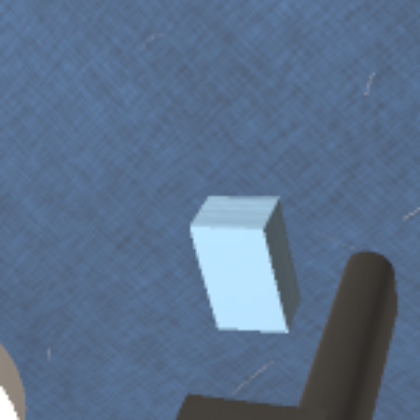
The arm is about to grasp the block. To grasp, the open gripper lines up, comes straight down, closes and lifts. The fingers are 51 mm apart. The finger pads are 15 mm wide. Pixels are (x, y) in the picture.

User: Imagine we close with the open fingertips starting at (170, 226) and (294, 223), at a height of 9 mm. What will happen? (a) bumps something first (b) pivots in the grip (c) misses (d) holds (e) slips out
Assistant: d
